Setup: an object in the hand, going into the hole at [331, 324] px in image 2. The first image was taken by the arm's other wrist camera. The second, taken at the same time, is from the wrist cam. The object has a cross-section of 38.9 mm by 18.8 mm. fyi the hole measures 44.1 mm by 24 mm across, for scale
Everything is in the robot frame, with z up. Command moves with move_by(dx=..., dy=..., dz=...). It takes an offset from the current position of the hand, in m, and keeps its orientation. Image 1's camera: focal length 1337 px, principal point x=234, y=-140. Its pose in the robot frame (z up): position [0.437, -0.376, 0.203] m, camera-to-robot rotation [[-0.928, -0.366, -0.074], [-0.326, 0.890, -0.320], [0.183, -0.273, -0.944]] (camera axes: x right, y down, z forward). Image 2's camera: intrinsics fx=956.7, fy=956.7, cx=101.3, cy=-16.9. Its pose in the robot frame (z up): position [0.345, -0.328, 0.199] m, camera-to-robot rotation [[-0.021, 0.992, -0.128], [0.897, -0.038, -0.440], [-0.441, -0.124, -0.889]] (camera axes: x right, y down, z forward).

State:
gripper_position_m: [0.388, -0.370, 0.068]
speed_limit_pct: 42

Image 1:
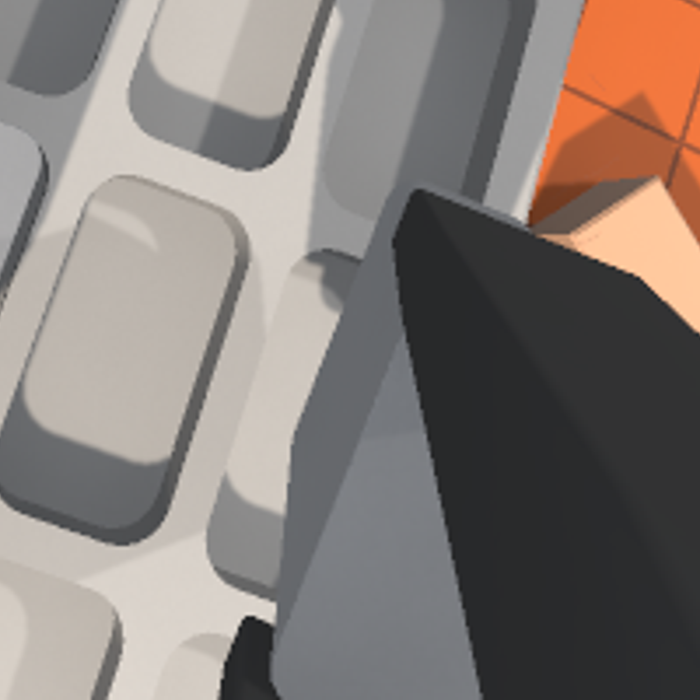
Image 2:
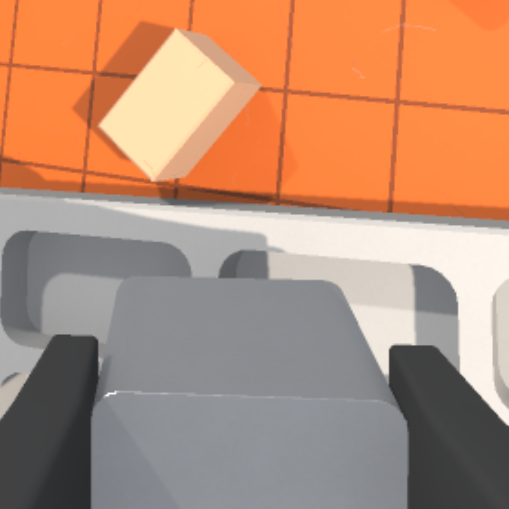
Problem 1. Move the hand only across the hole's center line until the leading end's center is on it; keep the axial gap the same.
move_by(dx=0.001, dy=0.013, dz=0.000)

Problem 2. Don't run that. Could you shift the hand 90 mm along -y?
move_by(dx=0.000, dy=-0.090, dz=0.000)
